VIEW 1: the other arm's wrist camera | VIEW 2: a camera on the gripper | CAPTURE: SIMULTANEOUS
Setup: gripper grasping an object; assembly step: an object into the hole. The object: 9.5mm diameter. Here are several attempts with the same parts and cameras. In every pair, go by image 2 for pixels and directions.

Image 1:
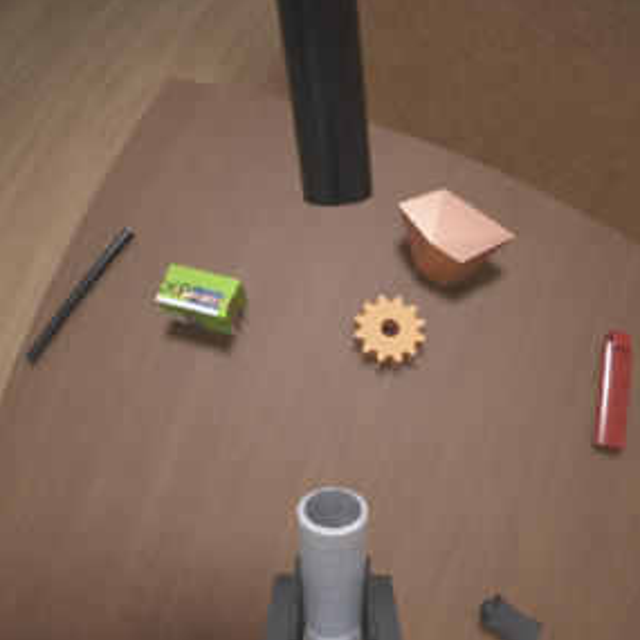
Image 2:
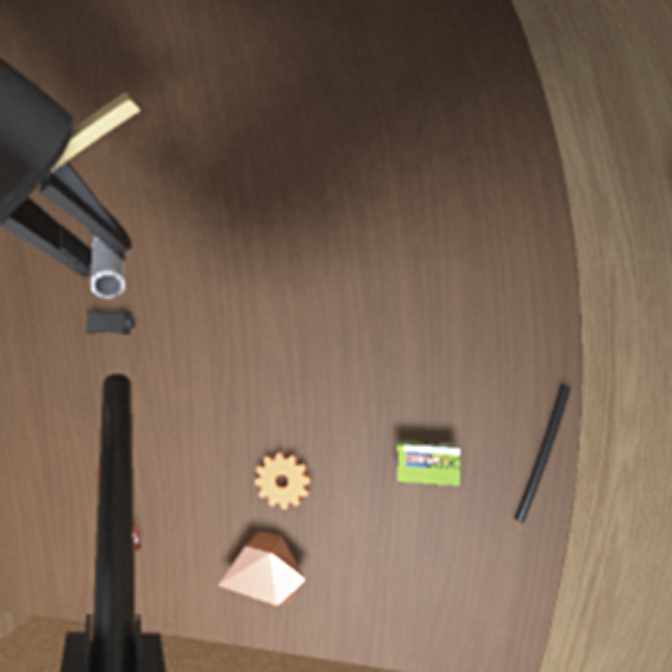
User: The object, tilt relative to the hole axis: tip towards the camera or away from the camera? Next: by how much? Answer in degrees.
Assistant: away, 8°

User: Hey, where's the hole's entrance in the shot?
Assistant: [107, 285]

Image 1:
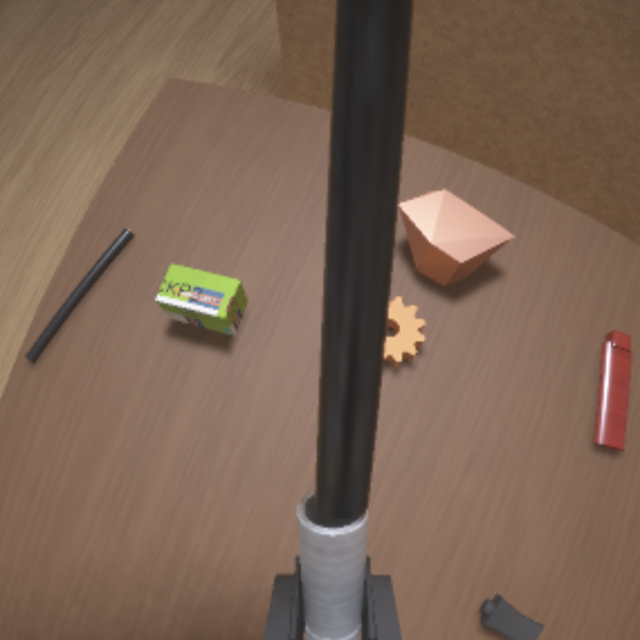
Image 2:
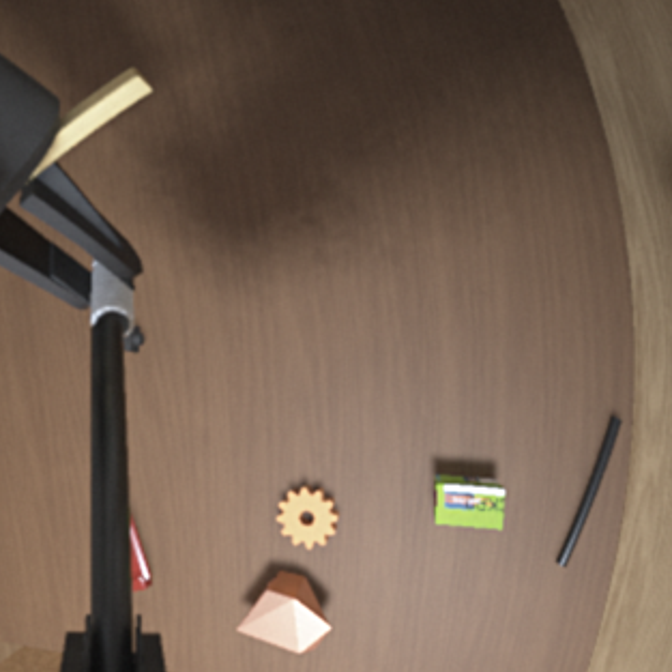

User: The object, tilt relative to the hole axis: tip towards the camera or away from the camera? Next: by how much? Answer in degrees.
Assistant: towards, 6°

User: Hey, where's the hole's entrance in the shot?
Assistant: [112, 324]
